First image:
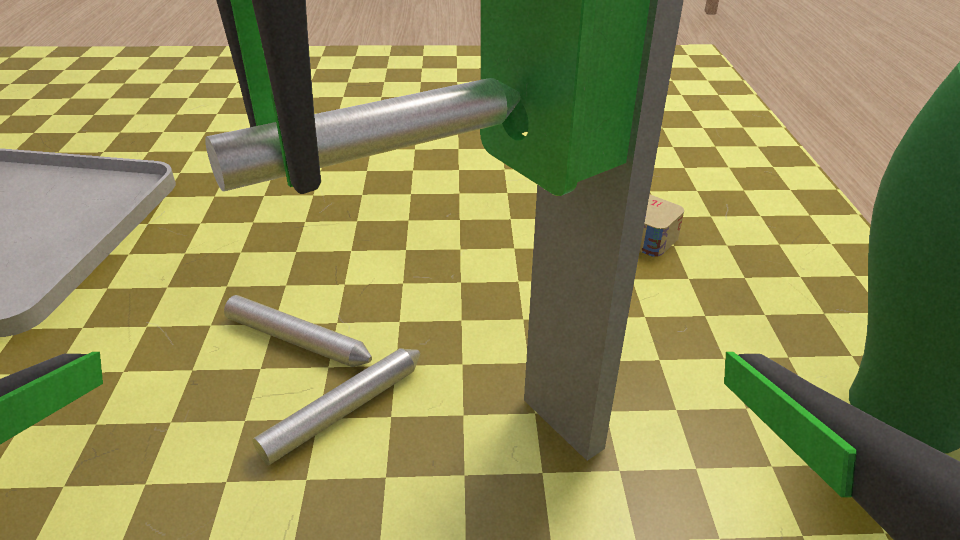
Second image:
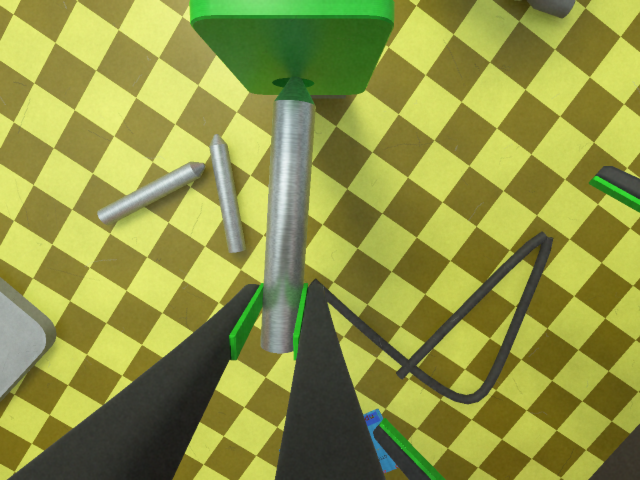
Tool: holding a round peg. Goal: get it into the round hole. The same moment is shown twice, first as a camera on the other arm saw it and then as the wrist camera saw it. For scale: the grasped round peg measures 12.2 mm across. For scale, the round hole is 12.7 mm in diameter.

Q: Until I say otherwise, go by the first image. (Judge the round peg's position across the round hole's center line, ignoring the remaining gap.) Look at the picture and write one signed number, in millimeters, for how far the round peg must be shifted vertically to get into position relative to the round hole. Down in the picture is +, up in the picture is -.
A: +5.3 mm

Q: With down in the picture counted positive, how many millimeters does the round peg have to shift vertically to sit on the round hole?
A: 5.3 mm

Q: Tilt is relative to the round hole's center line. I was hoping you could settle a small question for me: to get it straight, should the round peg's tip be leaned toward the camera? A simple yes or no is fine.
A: No

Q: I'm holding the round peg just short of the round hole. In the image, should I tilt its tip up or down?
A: Up

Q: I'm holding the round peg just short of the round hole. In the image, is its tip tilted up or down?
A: Down

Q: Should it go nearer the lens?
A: No

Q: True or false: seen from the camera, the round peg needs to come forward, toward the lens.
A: False

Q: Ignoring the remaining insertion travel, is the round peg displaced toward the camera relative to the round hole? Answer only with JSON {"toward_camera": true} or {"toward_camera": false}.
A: {"toward_camera": true}
